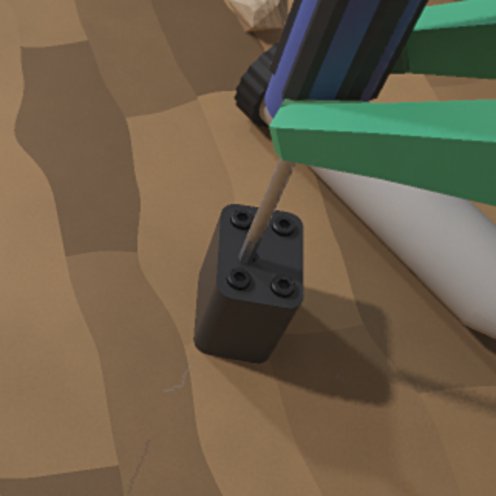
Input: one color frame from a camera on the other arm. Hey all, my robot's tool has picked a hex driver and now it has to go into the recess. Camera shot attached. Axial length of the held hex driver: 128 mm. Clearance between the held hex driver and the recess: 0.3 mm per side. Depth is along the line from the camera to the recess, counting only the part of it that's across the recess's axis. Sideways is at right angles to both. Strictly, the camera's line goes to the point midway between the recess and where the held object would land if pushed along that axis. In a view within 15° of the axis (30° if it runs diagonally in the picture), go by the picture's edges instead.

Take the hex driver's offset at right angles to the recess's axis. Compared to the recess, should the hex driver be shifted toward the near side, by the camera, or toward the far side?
Toward the far side, 2 mm.
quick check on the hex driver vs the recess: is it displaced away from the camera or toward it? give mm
toward the camera, 2 mm
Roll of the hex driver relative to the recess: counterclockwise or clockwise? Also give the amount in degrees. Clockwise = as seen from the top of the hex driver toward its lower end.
Hard to tell from this view: probably between 24 degrees clockwise and 9 degrees counterclockwise. A closer look or another angle would help.
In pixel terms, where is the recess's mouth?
(251, 255)
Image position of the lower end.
(245, 258)
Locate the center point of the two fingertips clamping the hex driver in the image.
(304, 85)
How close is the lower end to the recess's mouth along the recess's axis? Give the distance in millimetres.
0 mm
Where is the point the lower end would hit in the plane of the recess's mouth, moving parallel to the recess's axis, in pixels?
(244, 259)
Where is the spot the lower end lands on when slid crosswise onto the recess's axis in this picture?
(251, 255)
